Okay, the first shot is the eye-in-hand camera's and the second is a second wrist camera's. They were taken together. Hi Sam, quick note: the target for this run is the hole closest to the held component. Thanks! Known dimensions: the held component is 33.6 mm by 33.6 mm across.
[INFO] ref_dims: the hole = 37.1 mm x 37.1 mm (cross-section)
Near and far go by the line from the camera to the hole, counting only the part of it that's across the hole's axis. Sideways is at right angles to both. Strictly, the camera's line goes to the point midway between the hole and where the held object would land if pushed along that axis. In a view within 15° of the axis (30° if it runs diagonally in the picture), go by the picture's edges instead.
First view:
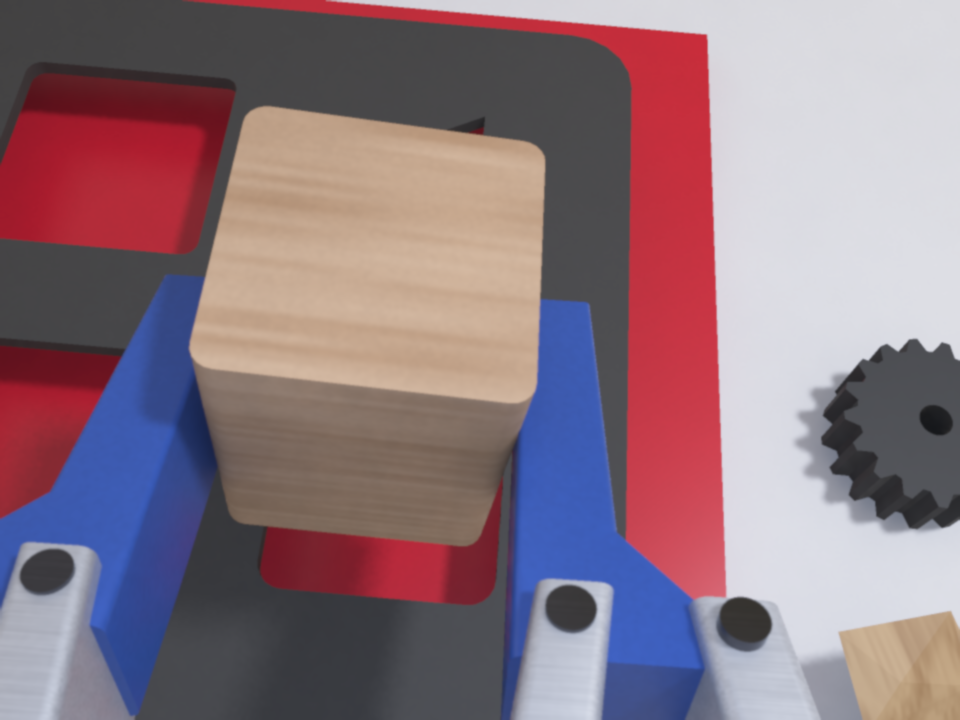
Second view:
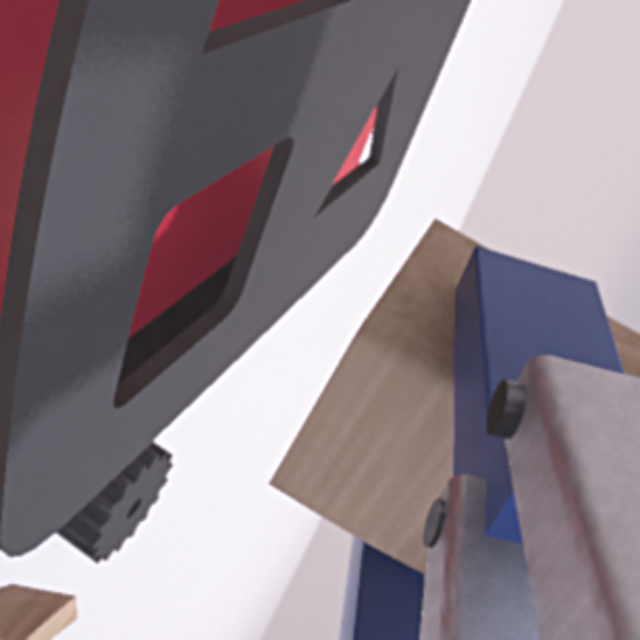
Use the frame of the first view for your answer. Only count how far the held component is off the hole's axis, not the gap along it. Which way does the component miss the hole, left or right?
left

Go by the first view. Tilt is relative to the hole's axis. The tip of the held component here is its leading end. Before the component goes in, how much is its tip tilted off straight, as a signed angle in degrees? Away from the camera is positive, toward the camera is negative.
-2°

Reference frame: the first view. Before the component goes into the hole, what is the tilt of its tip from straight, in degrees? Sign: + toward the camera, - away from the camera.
+2°

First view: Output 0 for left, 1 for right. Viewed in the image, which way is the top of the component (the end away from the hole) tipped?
1

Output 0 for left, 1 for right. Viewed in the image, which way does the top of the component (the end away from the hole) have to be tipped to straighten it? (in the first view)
0
